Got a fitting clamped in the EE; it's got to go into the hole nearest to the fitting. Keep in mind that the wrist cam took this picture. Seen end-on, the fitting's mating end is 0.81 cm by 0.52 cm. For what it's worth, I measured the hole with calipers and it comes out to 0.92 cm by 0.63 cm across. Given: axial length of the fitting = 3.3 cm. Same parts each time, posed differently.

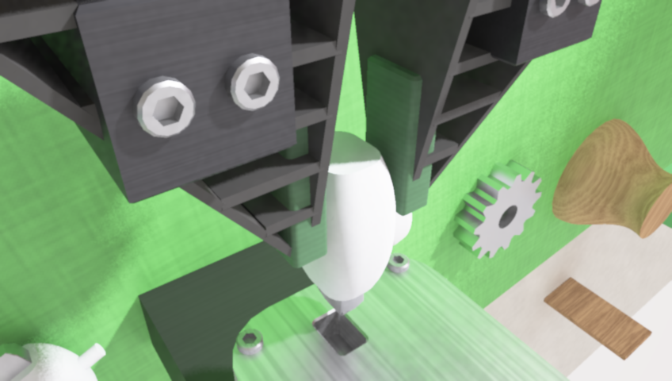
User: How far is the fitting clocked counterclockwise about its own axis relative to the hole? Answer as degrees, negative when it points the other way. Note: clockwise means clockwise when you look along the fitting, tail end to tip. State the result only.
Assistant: 0

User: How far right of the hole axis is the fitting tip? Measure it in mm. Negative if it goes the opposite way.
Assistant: 0

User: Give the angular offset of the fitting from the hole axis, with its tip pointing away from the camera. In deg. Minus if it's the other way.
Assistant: -1

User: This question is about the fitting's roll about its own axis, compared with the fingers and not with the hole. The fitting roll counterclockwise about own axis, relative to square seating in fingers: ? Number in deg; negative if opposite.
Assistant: 0
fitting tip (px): (340, 302)
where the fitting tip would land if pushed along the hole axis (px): (339, 314)
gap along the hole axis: 3 mm

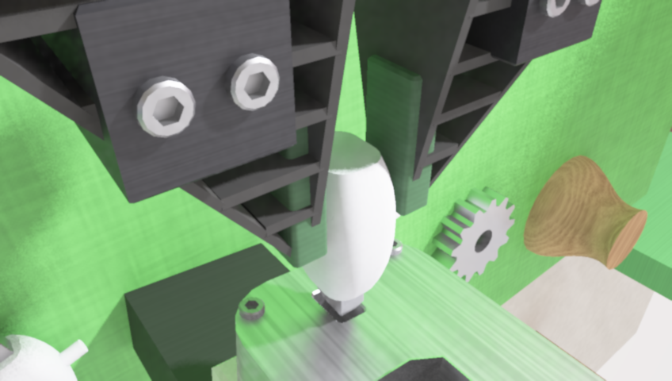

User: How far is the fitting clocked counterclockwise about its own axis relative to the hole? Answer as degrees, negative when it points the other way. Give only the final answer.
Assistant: -2

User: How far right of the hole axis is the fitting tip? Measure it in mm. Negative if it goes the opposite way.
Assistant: 0

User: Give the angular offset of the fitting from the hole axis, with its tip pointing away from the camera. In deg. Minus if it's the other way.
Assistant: 5

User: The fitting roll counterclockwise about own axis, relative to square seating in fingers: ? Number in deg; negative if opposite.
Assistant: 0
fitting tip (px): (340, 302)
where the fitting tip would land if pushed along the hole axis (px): (339, 308)
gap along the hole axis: 1 mm

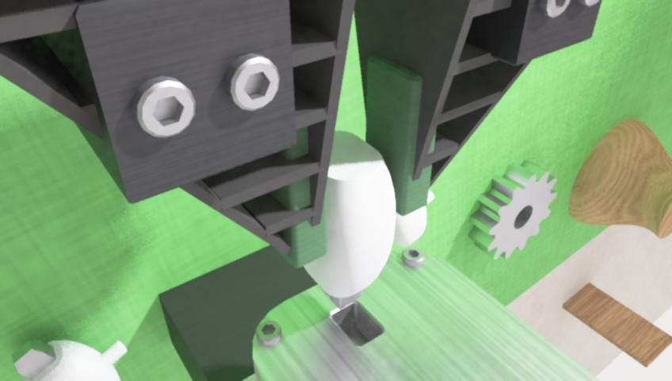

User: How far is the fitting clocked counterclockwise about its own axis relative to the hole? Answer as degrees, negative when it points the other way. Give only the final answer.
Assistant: 1

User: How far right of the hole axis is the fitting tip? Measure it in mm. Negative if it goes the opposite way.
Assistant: -4

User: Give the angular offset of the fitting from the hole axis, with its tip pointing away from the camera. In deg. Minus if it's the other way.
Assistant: 4

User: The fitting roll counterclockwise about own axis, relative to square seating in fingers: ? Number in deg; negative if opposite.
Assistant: 0
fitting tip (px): (338, 296)
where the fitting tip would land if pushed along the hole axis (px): (338, 310)
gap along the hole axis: 4 mm

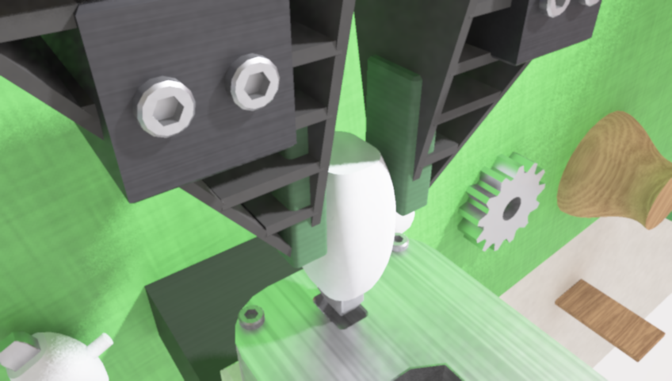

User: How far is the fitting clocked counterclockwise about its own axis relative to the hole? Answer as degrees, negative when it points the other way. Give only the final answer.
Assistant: 0

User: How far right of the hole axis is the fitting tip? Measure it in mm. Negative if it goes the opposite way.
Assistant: 0

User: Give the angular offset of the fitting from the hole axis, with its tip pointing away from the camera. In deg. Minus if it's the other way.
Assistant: 0

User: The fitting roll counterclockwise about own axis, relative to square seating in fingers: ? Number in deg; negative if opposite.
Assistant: 0
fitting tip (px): (340, 302)
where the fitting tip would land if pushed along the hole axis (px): (340, 306)
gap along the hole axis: 1 mm
